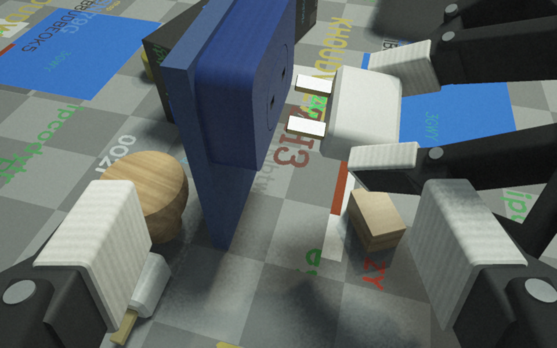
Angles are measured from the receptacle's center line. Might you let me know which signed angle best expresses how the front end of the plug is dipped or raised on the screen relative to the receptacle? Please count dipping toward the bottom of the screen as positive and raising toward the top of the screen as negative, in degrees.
-3.2°
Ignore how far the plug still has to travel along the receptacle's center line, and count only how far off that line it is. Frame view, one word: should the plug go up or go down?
up
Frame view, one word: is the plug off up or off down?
down
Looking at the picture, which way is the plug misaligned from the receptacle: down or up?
Down
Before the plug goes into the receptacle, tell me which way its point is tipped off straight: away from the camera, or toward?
Toward
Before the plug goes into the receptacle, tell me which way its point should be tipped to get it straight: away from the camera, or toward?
Away
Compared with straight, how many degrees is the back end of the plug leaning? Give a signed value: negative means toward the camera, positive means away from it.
+8.9°
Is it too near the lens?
Yes
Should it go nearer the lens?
No
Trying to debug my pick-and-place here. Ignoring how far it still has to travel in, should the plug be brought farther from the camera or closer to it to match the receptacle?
Farther
